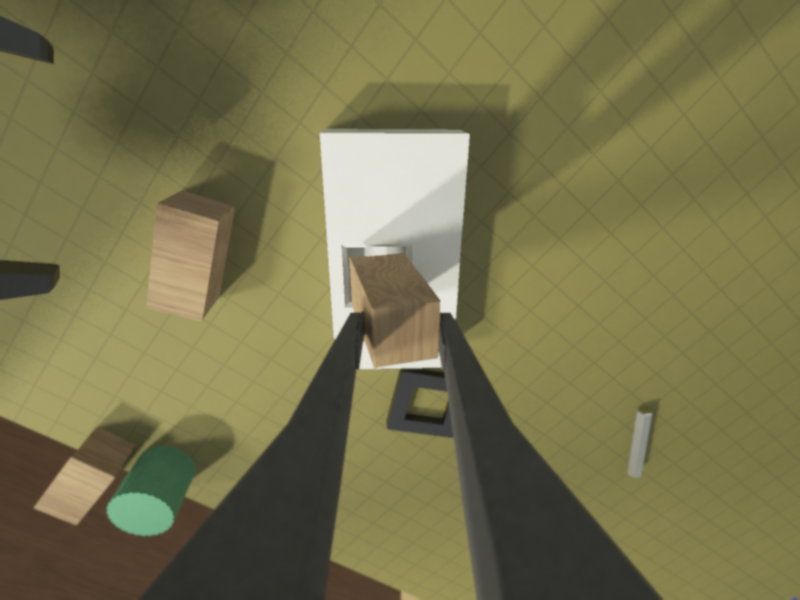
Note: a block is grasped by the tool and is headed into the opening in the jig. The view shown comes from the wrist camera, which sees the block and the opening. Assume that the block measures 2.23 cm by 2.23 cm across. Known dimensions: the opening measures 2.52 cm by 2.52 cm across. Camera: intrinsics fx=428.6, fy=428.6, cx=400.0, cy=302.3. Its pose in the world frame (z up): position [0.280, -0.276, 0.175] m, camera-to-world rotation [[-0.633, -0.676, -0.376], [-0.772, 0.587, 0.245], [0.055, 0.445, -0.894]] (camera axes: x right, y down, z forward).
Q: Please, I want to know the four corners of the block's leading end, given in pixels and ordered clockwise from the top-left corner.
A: (350, 258), (402, 253), (402, 300), (353, 306)
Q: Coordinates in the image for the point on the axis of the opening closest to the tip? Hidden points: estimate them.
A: (377, 280)
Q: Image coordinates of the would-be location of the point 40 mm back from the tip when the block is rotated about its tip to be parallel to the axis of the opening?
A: (378, 327)
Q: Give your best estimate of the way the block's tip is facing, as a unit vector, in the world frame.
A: [0.12, 0.15, -0.98]
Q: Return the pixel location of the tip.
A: (377, 280)
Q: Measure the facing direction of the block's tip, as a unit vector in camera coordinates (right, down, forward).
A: [-0.25, -0.43, 0.87]
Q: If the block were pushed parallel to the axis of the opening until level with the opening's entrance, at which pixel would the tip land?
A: (377, 276)
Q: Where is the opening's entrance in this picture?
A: (377, 276)
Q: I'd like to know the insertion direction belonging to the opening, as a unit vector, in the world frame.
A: [0.00, 0.00, -1.00]
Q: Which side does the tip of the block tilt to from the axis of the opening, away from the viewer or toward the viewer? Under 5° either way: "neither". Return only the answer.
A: neither
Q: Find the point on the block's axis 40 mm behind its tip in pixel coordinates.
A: (401, 325)
